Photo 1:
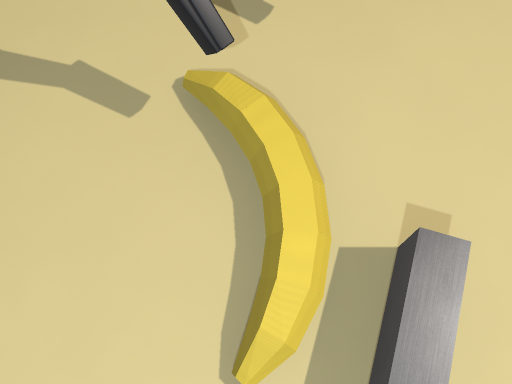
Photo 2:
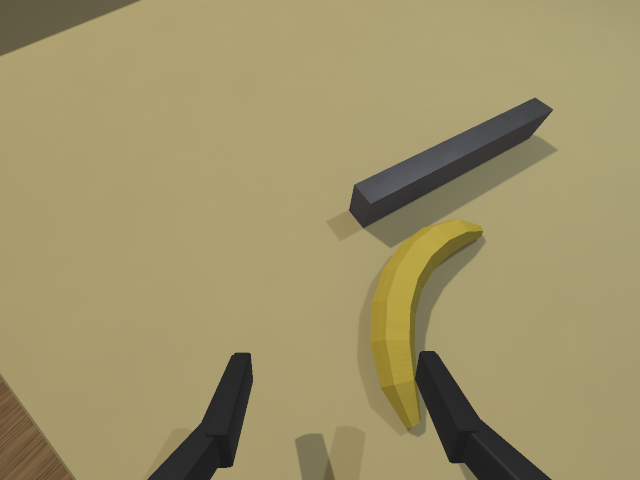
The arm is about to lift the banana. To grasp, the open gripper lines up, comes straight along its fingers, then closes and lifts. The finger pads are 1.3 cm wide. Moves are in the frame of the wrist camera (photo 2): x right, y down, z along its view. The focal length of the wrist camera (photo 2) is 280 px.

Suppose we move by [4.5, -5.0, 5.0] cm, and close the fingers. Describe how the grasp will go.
The fingers miss it, and close on air.
